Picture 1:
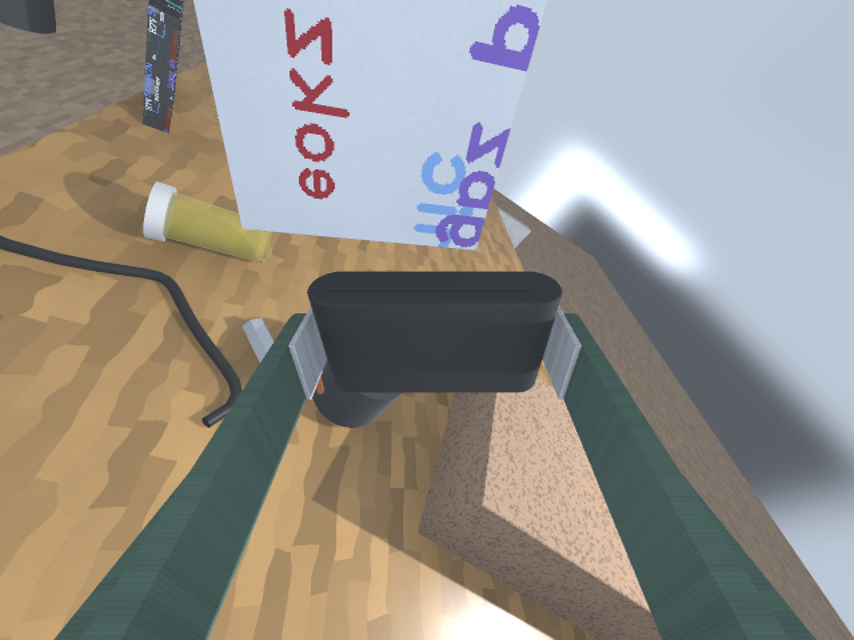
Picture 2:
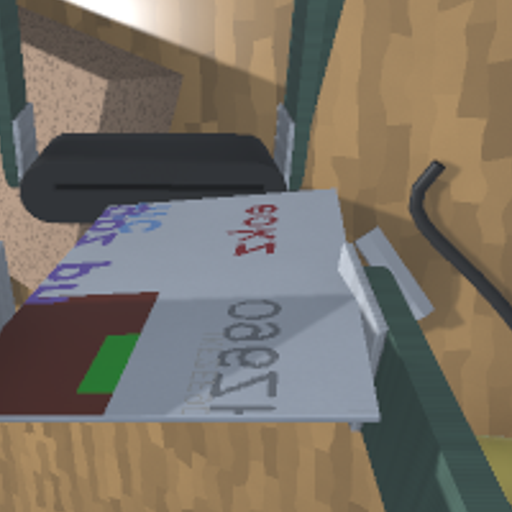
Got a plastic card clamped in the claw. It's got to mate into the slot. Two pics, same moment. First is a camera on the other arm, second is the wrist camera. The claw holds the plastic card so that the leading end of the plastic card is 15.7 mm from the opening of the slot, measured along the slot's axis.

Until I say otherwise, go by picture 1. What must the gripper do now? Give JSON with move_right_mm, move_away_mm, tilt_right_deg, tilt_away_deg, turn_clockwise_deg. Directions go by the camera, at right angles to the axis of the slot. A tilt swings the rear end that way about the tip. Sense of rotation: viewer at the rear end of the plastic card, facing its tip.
{"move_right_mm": 14.6, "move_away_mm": 0.2, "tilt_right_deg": -10, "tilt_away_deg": 1, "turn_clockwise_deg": 8}
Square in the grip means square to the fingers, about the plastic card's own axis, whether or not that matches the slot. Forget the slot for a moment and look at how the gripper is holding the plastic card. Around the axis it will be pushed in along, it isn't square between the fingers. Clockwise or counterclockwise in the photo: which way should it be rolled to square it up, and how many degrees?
clockwise, 8 degrees
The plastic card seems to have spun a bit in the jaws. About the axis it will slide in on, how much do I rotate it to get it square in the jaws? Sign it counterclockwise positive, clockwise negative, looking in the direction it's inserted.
-8°
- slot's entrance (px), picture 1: [429, 289]
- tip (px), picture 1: [368, 240]
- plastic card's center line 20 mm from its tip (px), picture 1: [372, 149]
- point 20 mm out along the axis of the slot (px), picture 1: [428, 219]
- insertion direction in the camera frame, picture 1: [0.00, 0.76, 0.65]
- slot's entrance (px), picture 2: [158, 187]
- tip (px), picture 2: [218, 199]
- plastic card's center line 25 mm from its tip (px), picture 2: [204, 235]
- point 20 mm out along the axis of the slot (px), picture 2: [156, 212]
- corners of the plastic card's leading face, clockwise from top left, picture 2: [114, 205], [329, 188], [329, 192], [115, 209]
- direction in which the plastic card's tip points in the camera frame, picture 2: [0.18, -0.41, 0.89]
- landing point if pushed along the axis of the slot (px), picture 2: [214, 181]
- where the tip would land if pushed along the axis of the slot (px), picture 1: [375, 293]
